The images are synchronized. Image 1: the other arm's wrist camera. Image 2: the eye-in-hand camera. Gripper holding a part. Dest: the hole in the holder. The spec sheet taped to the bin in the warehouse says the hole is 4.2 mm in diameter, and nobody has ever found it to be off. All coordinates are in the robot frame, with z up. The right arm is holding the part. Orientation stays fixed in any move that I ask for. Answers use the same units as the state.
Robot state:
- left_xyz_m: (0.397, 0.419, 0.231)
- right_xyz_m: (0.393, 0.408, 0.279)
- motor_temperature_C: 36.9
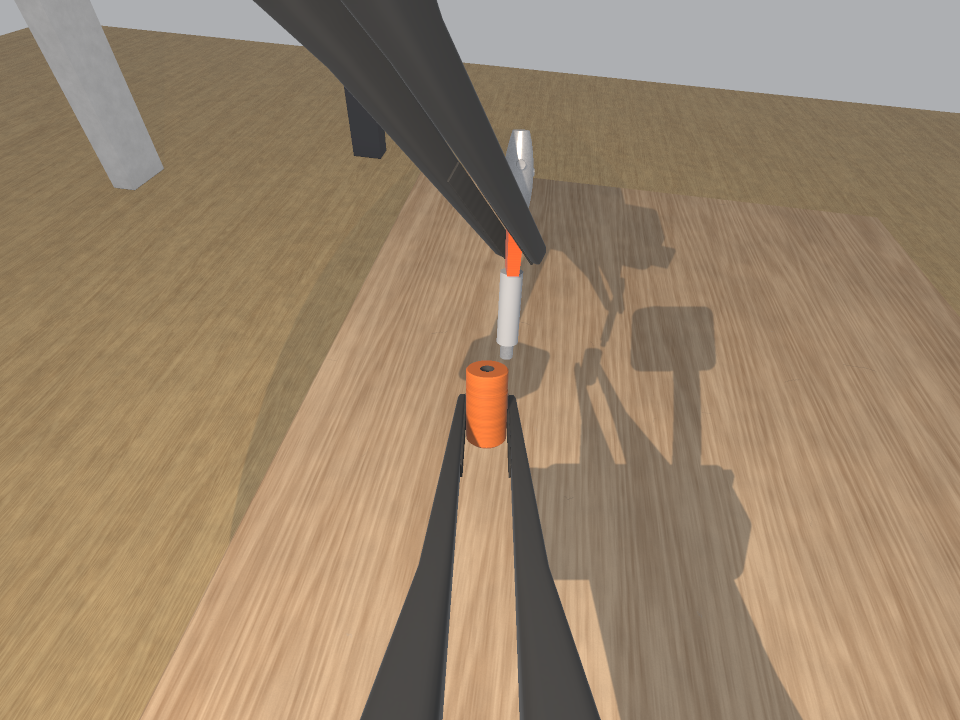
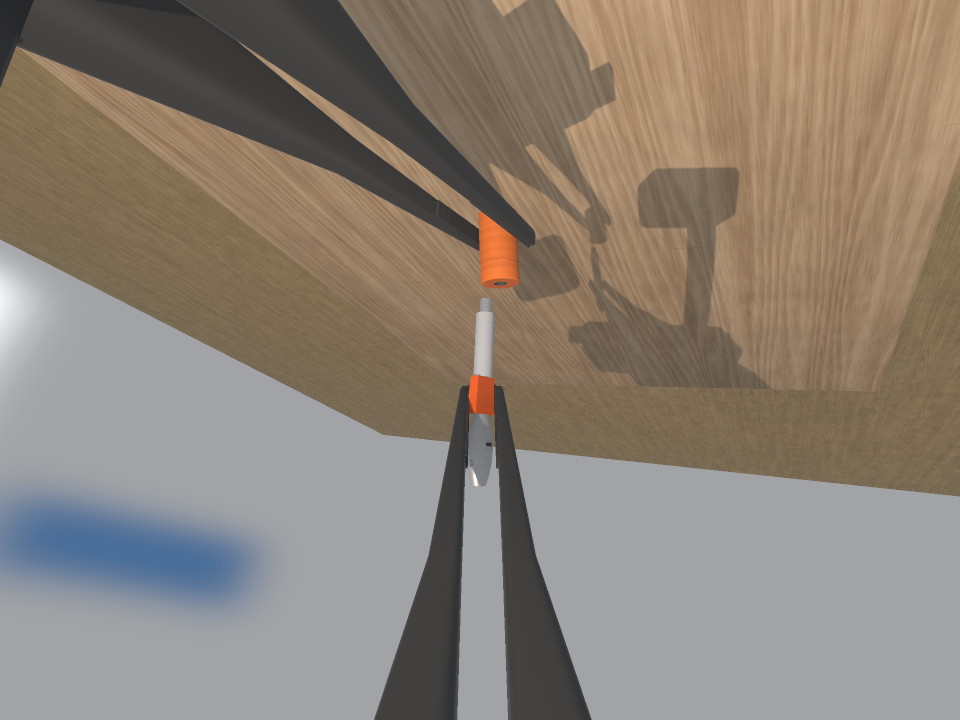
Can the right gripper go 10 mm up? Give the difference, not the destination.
(0.000, 0.000, 0.010)
